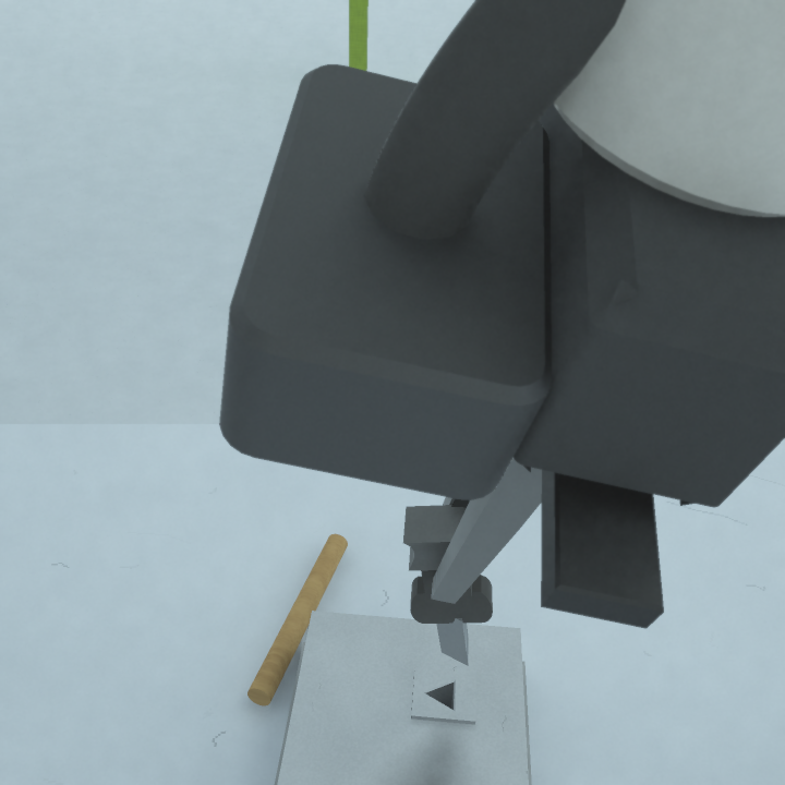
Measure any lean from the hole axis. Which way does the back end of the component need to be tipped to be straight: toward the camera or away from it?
The back end needs to be tipped away from the camera.
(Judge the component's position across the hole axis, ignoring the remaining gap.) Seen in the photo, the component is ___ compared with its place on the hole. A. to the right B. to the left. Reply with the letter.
A
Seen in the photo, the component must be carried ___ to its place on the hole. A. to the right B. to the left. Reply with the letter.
B
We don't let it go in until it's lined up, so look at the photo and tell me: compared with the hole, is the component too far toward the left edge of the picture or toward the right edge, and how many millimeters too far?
Toward the right edge, 2.8 mm
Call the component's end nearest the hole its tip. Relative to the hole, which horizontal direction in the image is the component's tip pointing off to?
Right
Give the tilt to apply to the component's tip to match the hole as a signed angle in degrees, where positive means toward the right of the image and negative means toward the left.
-9°
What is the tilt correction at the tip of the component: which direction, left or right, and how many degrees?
Left, 9°
